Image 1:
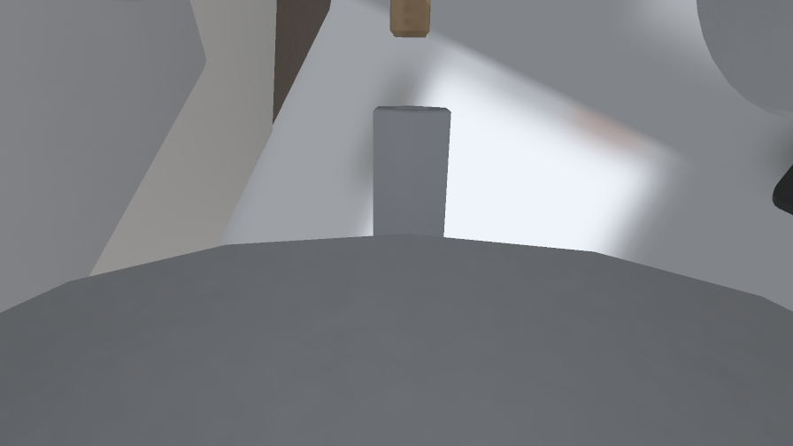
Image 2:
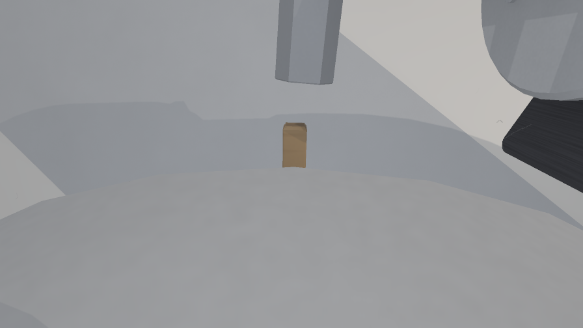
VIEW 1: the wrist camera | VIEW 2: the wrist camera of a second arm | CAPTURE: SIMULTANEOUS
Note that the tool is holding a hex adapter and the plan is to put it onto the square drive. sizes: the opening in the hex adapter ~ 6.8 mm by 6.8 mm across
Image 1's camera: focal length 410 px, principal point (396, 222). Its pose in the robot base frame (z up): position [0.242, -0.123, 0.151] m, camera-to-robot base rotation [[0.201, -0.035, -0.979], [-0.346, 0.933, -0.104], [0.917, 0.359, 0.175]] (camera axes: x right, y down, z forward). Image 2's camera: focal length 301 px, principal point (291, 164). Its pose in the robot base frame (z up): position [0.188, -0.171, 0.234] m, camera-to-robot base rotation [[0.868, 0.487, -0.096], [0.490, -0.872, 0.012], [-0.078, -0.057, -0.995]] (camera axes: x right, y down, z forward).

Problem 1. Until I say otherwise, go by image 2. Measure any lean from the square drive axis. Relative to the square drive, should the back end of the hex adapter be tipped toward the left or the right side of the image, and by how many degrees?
Toward the left side, 3 degrees

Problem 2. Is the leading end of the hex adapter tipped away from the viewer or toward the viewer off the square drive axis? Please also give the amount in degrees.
0 deg

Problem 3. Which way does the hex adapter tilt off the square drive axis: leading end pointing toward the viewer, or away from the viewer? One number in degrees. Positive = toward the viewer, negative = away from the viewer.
0

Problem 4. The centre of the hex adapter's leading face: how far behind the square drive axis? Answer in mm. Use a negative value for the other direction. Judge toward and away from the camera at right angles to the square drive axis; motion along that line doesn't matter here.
-0.6

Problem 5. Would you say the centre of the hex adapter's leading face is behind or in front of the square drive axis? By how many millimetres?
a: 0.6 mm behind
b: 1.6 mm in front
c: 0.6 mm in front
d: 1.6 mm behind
c
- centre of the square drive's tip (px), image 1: (410, 36)
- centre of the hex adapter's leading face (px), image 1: (412, 108)
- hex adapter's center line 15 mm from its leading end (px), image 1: (409, 192)
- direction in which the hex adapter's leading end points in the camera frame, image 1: [0.02, -0.94, -0.33]
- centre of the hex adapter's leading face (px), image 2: (303, 81)
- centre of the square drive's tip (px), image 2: (295, 124)
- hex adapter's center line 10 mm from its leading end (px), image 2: (307, 39)
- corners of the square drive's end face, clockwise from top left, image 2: (285, 122), (304, 122), (305, 126), (284, 126)
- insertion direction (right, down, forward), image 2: [-0.02, 0.94, 0.34]
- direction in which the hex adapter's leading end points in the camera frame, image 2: [-0.08, 0.94, 0.33]
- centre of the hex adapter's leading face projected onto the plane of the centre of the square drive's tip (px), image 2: (302, 125)
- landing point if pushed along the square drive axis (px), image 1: (413, 36)
